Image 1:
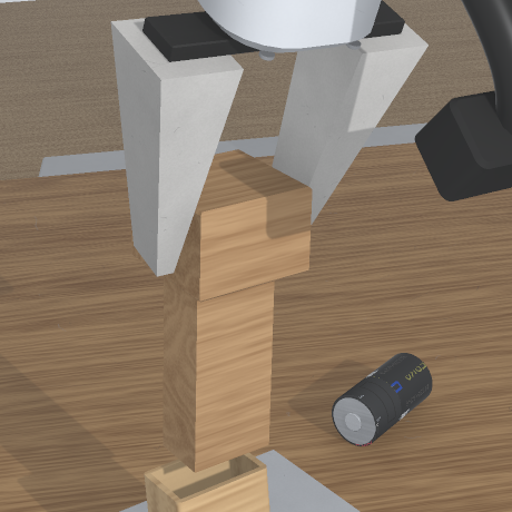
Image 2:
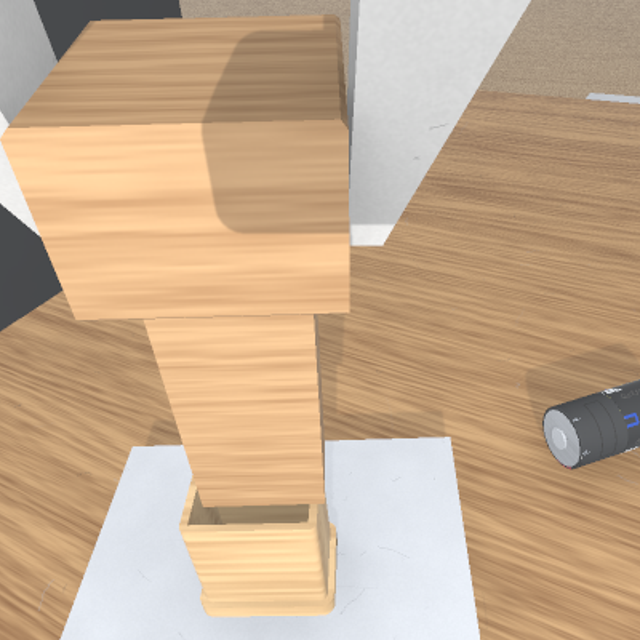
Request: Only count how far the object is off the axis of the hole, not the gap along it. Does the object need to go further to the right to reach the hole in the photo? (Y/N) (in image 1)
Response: N
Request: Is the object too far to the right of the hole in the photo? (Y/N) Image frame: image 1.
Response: Y
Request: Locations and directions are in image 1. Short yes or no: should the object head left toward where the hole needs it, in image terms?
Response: Yes
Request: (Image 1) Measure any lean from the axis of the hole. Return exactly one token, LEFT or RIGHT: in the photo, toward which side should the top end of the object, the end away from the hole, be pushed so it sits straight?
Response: LEFT
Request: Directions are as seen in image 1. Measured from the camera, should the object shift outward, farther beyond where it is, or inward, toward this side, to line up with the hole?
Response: Inward
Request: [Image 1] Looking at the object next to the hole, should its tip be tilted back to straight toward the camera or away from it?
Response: Its tip should be tilted back toward the camera.
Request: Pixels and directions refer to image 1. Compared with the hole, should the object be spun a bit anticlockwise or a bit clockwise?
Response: clockwise
